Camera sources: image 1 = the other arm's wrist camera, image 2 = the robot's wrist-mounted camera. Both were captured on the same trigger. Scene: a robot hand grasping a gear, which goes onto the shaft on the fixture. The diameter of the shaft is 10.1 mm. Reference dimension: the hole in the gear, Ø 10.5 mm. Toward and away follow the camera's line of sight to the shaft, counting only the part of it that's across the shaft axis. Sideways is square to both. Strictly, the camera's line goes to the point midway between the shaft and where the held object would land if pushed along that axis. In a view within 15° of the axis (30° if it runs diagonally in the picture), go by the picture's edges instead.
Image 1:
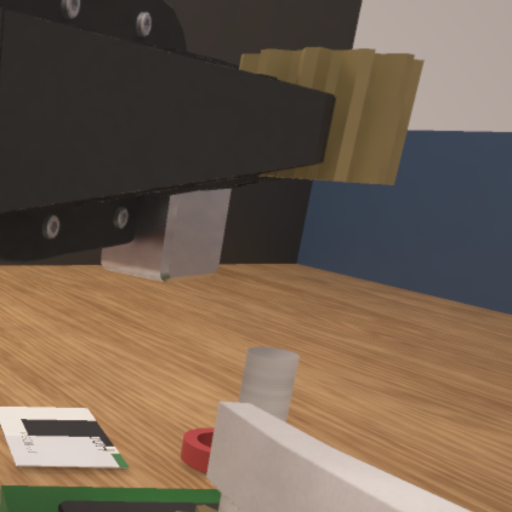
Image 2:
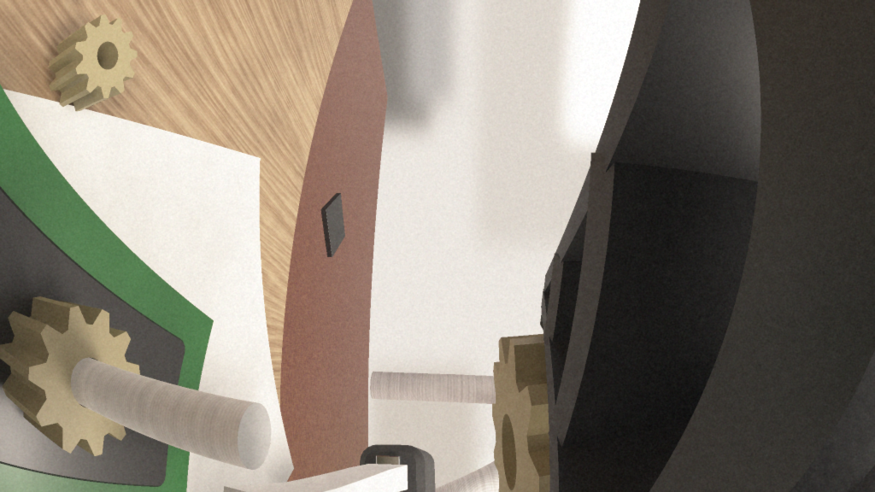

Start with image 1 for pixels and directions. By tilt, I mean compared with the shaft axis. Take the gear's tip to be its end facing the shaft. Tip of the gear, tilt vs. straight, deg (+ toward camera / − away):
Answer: 2°
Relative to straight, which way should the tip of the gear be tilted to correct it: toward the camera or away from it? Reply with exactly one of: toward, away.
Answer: away
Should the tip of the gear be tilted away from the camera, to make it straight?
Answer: Yes
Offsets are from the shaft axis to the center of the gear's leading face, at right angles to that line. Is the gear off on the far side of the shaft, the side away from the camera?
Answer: Yes
